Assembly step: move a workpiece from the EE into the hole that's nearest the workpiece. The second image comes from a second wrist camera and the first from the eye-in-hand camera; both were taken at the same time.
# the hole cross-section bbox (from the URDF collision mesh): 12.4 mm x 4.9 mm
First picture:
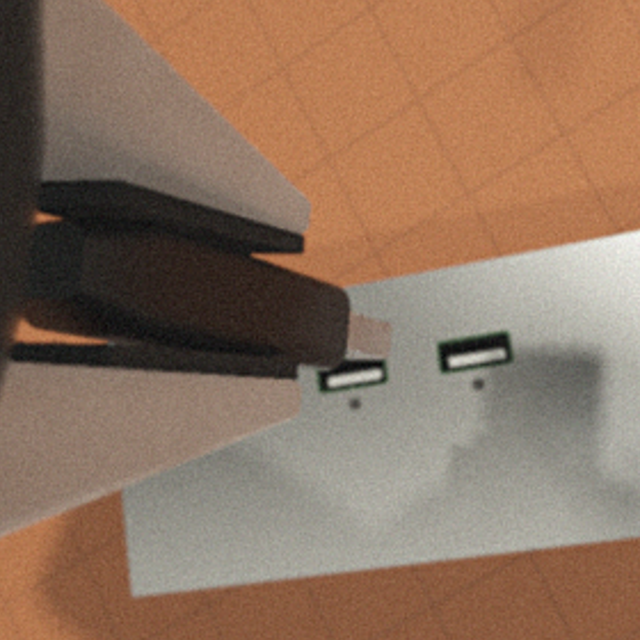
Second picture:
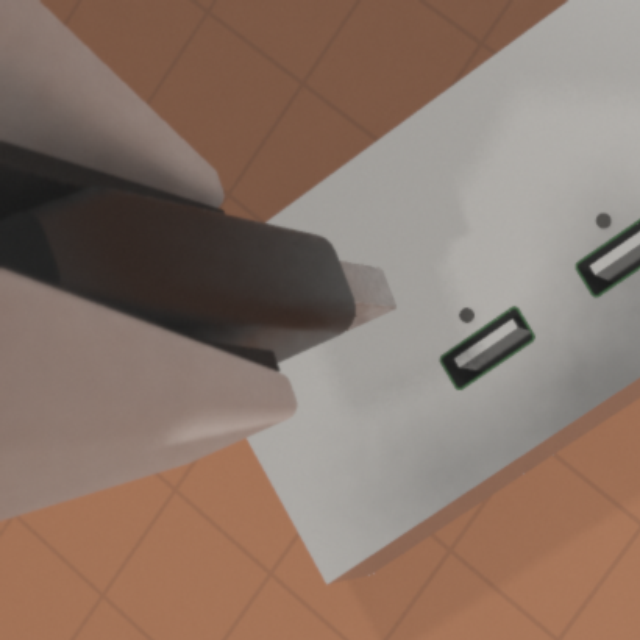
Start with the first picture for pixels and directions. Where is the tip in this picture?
[348, 340]
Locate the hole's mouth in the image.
[474, 352]
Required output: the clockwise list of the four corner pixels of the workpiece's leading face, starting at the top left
[306, 321], [393, 323], [390, 359], [303, 357]
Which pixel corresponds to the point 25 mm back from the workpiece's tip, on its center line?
[227, 309]
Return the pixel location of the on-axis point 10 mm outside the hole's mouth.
[450, 348]
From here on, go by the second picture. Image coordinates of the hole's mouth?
[487, 348]
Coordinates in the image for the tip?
[339, 311]
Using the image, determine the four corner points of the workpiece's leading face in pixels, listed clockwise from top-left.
[281, 314], [382, 267], [398, 308], [296, 354]
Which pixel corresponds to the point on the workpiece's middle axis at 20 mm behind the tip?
[237, 300]
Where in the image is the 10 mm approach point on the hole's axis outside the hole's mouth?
[457, 342]
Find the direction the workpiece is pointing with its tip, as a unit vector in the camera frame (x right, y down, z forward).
[0.21, -0.01, 0.98]
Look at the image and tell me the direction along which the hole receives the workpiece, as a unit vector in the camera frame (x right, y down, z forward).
[0.24, 0.05, 0.97]
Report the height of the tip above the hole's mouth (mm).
41.3
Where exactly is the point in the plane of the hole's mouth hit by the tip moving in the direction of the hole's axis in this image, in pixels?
[487, 342]
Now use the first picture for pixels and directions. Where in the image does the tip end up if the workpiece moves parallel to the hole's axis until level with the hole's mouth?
[472, 357]
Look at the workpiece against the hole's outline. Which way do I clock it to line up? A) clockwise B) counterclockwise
B
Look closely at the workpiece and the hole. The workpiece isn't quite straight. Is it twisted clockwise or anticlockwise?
clockwise
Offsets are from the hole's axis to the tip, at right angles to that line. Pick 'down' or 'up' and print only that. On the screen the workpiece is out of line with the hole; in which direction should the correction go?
up
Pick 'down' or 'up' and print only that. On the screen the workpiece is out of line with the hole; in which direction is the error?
down
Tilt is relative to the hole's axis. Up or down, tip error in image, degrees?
Down 3°
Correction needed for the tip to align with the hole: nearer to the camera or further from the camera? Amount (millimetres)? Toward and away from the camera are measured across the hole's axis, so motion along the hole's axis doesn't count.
0.2 mm nearer
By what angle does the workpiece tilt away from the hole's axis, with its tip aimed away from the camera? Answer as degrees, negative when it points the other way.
-1
